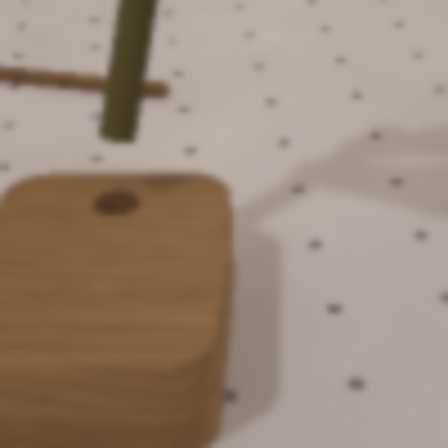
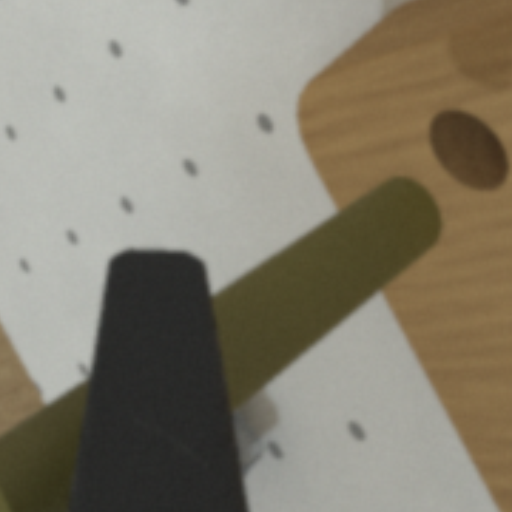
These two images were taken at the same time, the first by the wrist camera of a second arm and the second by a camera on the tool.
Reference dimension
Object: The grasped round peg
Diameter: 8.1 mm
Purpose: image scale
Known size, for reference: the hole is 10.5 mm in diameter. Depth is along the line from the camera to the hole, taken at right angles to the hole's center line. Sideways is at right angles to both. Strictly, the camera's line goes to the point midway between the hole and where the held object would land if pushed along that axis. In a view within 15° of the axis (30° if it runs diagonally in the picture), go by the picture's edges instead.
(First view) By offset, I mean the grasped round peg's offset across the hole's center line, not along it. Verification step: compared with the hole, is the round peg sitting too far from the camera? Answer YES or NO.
YES

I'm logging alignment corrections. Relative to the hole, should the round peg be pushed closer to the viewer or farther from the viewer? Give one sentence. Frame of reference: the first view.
It should be pushed closer to the viewer.

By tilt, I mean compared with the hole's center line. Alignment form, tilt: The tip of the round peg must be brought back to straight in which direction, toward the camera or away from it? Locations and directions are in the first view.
The tip must be brought back 9.9° away from the camera.

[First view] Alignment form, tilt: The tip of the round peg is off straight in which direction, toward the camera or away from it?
The tip is off straight by 9.9° toward the camera.

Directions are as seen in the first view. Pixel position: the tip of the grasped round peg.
[117, 137]

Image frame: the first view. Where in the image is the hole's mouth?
[116, 203]

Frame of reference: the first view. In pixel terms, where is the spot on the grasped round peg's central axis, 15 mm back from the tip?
[127, 69]

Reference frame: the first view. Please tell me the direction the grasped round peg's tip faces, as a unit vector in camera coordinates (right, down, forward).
[-0.15, 0.92, 0.36]

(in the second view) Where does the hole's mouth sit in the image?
[467, 150]

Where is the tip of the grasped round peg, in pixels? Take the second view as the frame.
[407, 214]

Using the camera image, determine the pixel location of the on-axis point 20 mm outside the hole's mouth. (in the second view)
[381, 248]

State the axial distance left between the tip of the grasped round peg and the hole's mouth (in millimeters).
15.5

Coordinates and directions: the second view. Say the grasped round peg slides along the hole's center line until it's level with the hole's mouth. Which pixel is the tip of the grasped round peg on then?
[472, 140]

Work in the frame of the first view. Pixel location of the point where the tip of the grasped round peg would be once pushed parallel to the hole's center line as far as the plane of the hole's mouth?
[123, 200]
